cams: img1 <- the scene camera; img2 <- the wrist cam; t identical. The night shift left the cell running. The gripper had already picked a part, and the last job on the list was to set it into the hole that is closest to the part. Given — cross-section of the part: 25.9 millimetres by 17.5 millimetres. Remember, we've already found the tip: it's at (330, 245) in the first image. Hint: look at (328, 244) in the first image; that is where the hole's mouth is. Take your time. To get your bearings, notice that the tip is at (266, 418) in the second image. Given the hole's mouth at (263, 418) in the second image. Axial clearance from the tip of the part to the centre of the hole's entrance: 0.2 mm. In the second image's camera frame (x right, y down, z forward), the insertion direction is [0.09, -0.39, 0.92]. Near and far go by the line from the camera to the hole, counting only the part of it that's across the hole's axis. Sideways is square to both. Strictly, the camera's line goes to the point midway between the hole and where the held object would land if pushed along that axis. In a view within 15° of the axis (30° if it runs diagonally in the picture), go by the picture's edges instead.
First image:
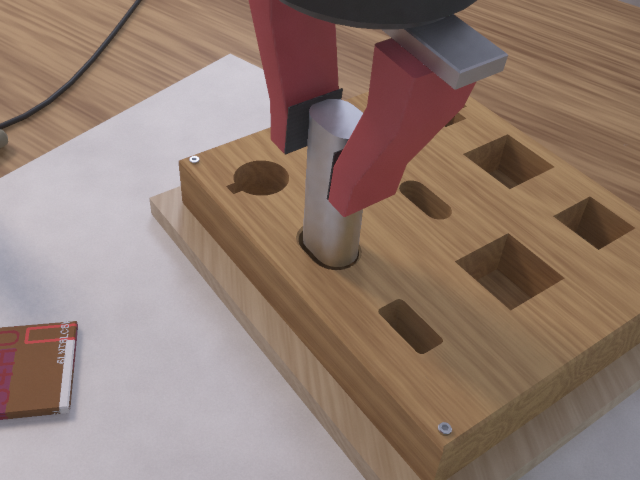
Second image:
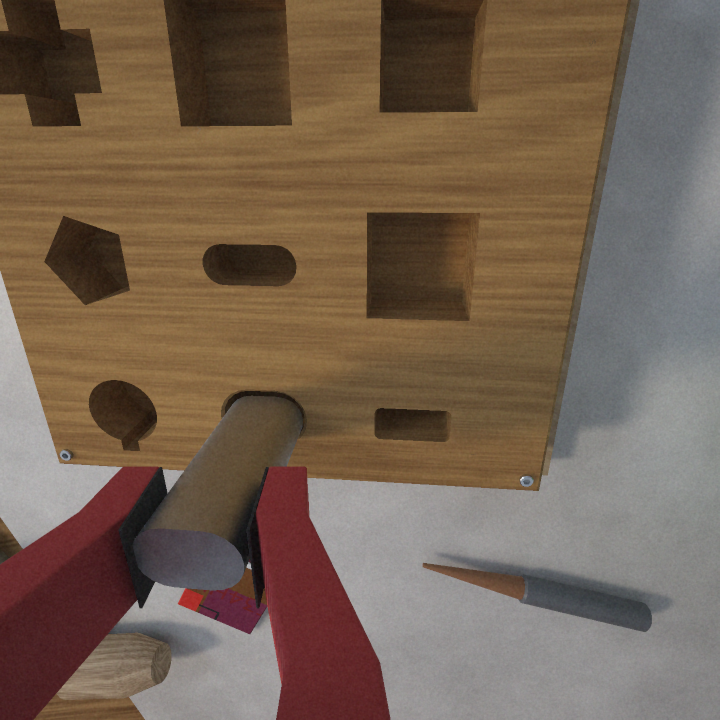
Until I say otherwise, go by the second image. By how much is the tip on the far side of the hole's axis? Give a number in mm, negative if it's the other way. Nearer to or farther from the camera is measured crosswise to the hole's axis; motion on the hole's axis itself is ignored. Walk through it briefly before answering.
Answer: The second image: tip at (266, 418), hole at (263, 418)
The first image: tip at (330, 245), hole at (328, 244)
Let g be the gap along the axis, d the offset away from the second image's camera, and s the offset to the right in the second image
s ≈ 0.8 mm
In the second image it looks -0.3 mm out along the axis: 0.57 g + 0.82 d = -0.3
In the first image it looks -0.3 mm out along the axis: 0.72 g - 0.13 d - 0.68 s = -0.3
Solving: g = 0.2 mm, d = -0.5 mm
=> -0.5
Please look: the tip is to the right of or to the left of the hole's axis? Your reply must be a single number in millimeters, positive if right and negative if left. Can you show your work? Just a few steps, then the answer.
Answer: Tip at (266, 418), hole at (263, 418)
Gap along the axis ≈ 0.2 mm
Pushed straight in, it lands at (266, 418)
Its miss has a component of 2.3 px right
Scale that way ≈ 2.91 px/mm
Offset = 2.3 / 2.91 = 0.8 mm
=> +0.8
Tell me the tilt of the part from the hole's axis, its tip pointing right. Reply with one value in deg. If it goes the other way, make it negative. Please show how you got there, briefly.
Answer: Tip at (266, 418)
50 mm back along its center line: (209, 521)
If it were straight, that would be at (210, 521)
The difference has a component of 0.9 px left
At about 4.08 px/mm, that's 0.9 / 4.08 = 0.2 mm
Its rear end leans asin(0.2 / 50) = 0° that way
=> 0
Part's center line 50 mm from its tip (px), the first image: (338, 146)
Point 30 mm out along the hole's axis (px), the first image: (333, 188)
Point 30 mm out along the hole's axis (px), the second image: (234, 471)
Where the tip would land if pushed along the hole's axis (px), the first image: (330, 245)
